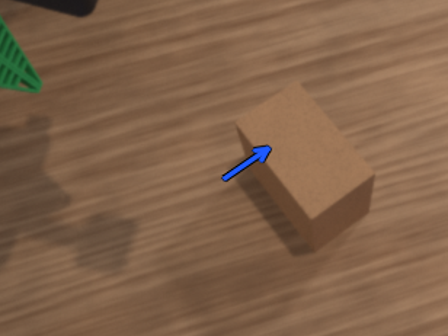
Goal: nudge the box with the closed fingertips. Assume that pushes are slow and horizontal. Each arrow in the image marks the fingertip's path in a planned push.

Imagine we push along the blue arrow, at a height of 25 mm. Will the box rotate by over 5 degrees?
Yes
